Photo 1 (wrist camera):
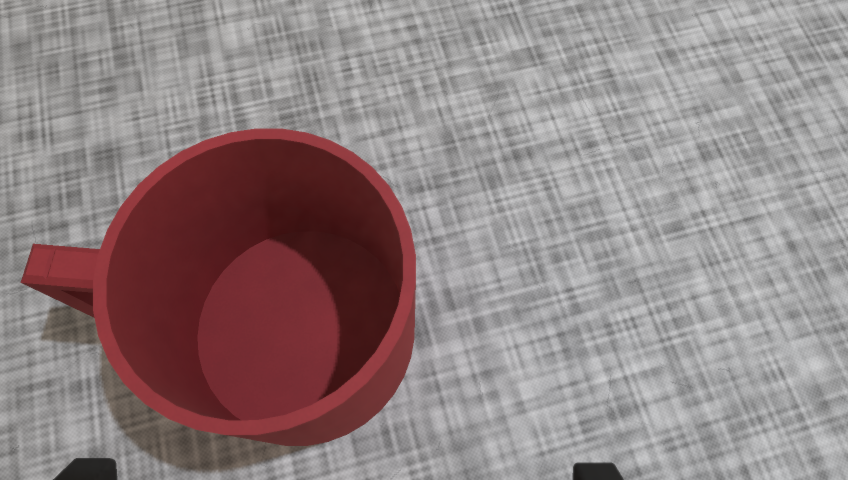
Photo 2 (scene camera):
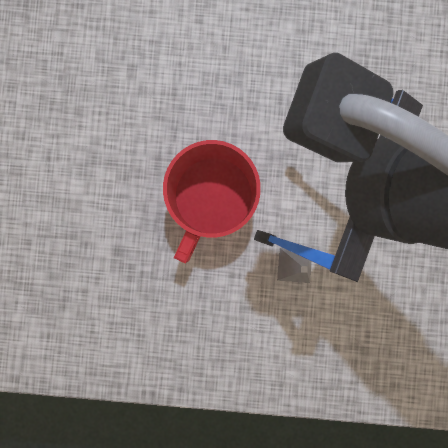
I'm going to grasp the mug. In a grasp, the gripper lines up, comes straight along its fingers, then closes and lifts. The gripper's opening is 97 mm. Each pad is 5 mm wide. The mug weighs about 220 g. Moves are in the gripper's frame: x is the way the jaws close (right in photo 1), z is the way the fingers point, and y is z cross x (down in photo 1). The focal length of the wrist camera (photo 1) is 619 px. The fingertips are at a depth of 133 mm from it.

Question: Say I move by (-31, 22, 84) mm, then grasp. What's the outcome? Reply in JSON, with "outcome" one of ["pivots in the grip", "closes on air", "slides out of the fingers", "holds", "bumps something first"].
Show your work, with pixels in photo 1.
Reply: Open fingertips: (148, 401) and (423, 404)
Their height above the table: 12 mm
Way in: clear.
The fingers overlap it by 31 mm from their tips.
They meet a corner or a slope.
That's too steep for friction to hold.
Answer: {"outcome": "slides out of the fingers"}

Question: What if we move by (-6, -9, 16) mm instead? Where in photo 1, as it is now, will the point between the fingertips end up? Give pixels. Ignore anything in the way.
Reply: (328, 404)
